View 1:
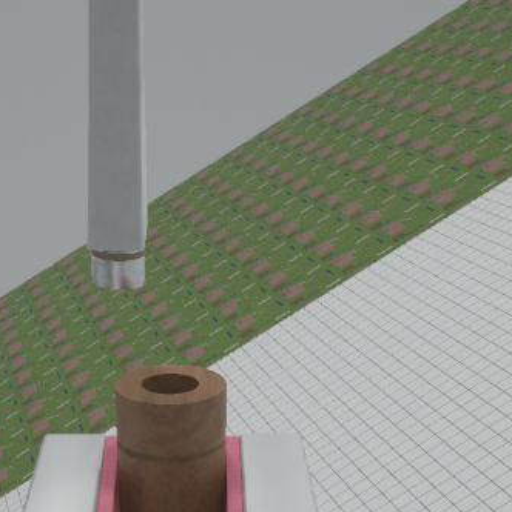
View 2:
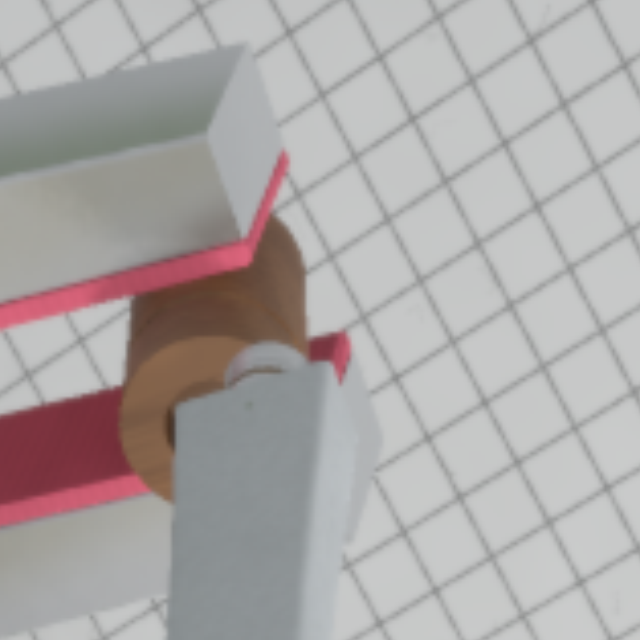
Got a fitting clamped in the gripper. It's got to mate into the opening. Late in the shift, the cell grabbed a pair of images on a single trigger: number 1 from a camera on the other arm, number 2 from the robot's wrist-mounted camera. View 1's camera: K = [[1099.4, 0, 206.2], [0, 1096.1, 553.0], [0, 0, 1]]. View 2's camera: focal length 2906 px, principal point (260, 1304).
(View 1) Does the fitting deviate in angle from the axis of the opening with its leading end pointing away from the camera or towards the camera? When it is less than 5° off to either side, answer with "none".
none
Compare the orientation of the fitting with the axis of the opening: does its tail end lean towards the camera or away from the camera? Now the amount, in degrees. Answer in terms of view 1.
3° towards
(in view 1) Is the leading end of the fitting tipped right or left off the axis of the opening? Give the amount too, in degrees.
2° left
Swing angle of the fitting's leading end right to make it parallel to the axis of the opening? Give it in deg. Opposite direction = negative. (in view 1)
+2
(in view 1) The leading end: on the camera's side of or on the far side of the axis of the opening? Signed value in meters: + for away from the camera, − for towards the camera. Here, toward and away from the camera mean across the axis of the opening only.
+0.006
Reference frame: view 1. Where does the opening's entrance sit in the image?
(170, 383)
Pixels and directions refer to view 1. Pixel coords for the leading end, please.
(118, 282)
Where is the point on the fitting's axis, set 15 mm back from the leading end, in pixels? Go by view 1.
(117, 141)
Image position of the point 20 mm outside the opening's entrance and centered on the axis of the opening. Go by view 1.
(166, 198)
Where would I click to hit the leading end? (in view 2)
(270, 384)
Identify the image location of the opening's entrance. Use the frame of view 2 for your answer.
(213, 426)
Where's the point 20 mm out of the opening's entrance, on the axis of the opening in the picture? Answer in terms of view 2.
(205, 574)
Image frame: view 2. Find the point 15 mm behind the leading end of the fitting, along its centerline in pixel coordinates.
(259, 510)
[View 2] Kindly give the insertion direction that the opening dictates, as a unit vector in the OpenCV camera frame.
[0.01, -0.67, 0.74]
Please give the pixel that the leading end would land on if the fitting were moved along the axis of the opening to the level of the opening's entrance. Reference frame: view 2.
(271, 318)
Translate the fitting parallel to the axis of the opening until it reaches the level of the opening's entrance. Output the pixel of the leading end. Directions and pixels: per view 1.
(122, 365)
